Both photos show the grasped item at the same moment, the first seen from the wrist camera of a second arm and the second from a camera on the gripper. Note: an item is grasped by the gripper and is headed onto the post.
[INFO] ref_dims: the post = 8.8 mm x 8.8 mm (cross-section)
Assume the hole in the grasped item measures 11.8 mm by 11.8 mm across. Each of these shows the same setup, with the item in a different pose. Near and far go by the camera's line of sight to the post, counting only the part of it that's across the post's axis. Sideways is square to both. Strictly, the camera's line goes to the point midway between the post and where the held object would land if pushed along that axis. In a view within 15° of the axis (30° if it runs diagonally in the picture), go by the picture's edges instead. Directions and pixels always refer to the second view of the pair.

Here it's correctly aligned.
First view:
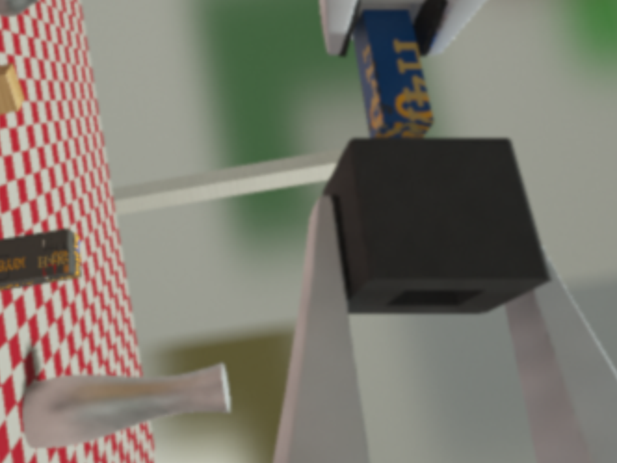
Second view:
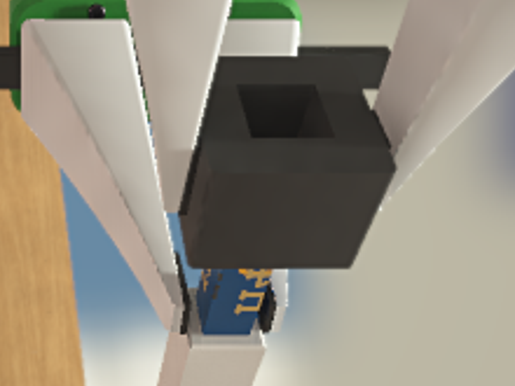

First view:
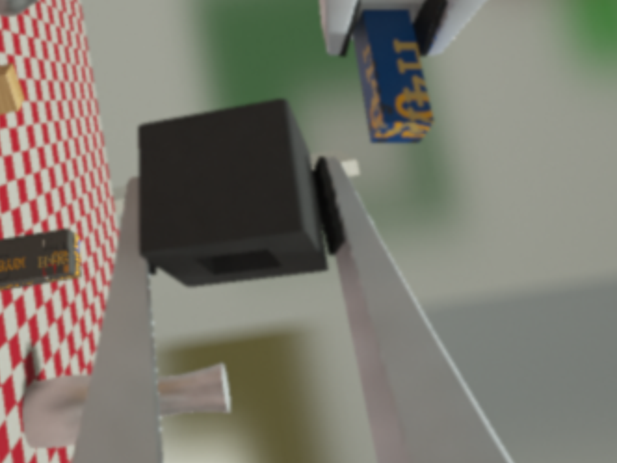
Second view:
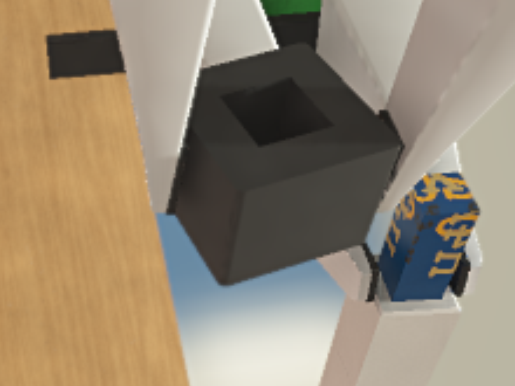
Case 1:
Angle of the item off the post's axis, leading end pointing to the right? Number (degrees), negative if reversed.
-2
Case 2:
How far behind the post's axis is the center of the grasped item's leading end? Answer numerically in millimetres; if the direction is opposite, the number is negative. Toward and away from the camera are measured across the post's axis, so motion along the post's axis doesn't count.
-14.0
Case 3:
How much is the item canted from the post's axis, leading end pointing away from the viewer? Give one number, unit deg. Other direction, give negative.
-1
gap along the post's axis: 0.8 mm

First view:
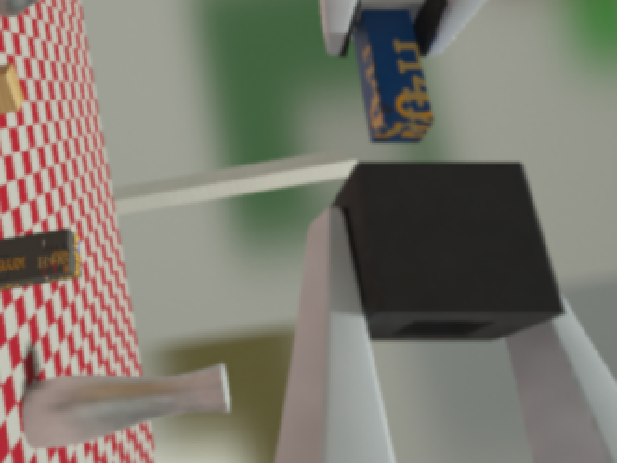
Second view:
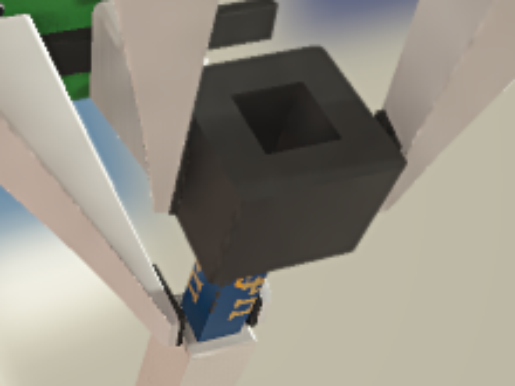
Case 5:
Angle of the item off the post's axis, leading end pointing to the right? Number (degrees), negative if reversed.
0
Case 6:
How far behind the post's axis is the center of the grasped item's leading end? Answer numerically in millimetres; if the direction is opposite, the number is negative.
1.0
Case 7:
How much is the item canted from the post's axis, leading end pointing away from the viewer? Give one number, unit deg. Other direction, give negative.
0
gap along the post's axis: 10.8 mm

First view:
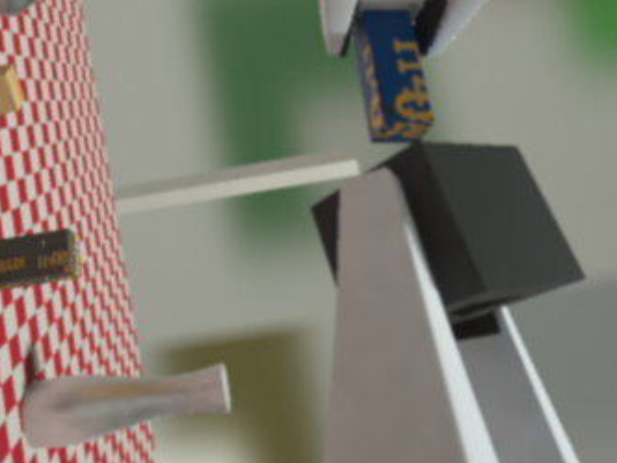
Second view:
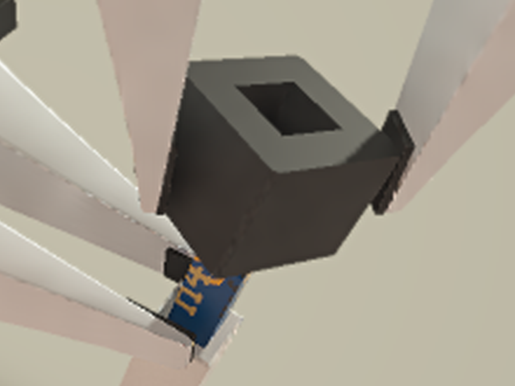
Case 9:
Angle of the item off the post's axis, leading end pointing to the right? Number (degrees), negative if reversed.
-2
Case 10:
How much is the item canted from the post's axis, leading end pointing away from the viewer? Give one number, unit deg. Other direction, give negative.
-12
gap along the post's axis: 9.1 mm

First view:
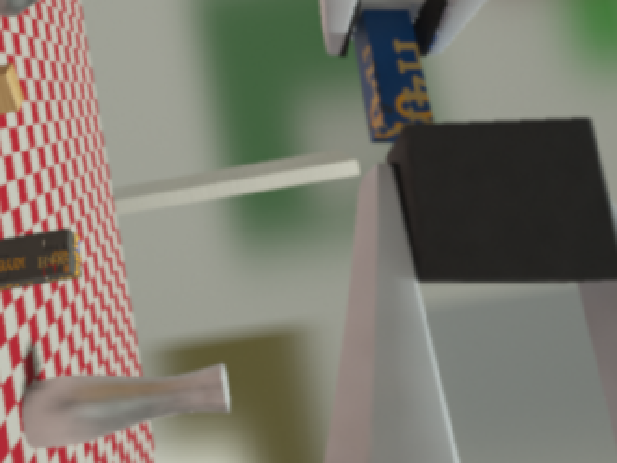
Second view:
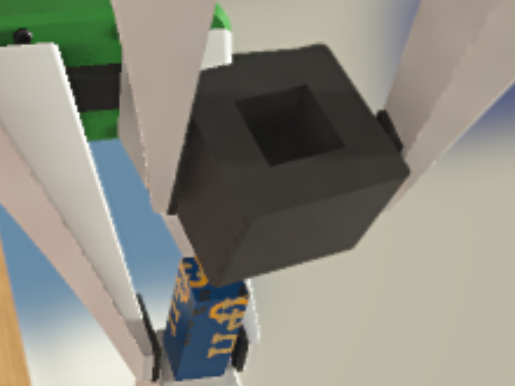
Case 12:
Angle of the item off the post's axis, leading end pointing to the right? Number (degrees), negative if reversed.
-5
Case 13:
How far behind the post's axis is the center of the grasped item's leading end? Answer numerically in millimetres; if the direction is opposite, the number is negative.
12.6
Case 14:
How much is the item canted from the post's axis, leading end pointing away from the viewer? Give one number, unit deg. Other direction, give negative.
10
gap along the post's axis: 5.6 mm

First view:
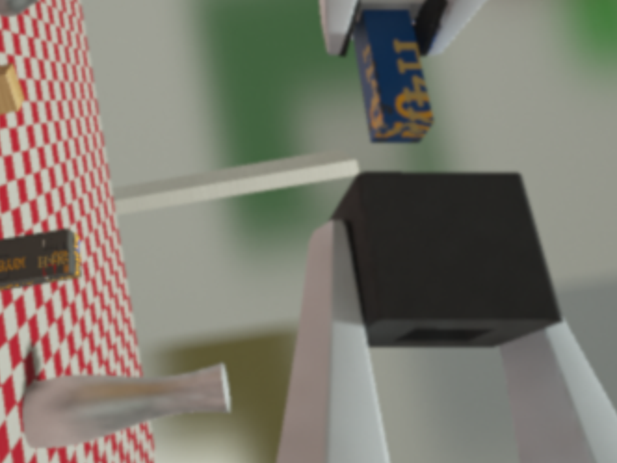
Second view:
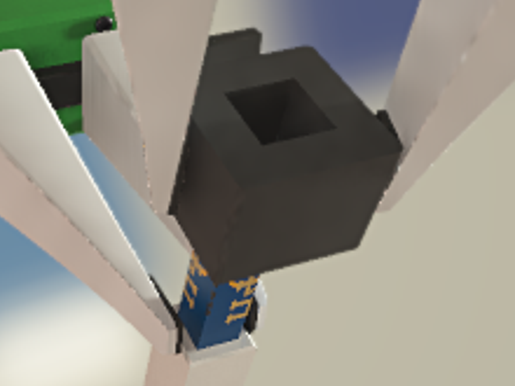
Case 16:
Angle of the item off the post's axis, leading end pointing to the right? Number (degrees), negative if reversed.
0
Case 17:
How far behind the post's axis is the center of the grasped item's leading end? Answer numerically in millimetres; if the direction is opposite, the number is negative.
-0.5
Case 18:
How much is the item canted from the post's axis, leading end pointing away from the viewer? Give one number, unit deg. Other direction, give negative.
0
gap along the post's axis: 11.4 mm
